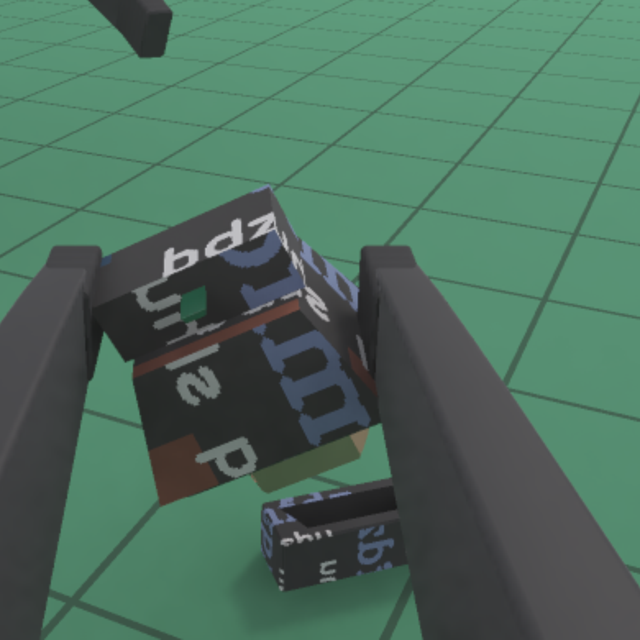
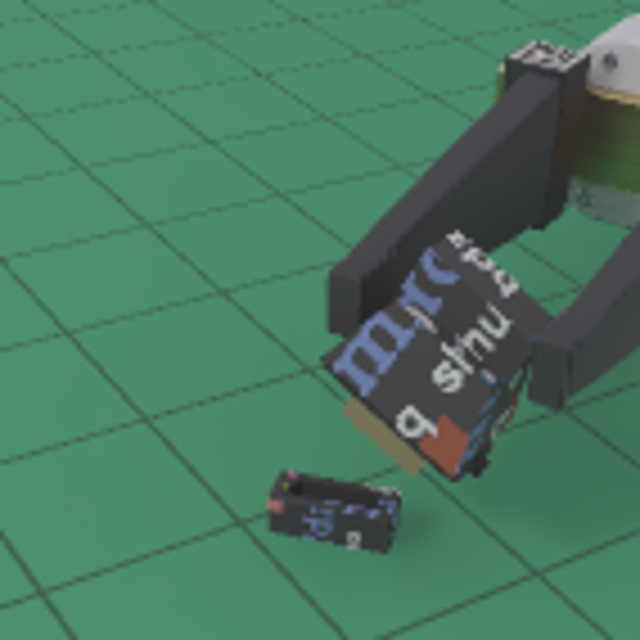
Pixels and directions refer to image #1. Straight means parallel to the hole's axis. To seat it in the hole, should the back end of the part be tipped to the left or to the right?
right
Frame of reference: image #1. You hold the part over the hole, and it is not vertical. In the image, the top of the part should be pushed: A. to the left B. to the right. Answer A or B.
B
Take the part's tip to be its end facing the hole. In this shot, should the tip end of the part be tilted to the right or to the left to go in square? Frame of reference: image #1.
It should be tilted to the left.
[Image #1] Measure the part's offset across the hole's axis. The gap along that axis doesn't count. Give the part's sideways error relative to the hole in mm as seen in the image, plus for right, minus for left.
-6.6 mm
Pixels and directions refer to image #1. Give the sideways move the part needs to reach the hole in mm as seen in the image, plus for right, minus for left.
+6.6 mm
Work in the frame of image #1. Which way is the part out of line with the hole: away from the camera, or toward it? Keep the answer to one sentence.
It is out of line toward the camera.
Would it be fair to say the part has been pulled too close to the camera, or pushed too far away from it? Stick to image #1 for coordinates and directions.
pulled
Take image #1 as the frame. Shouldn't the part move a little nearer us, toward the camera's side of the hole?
No
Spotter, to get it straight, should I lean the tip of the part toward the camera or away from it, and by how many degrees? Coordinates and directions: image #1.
Toward the camera, 10°
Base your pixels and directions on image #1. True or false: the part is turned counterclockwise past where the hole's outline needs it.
False
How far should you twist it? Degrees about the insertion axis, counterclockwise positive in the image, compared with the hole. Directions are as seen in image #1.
+17
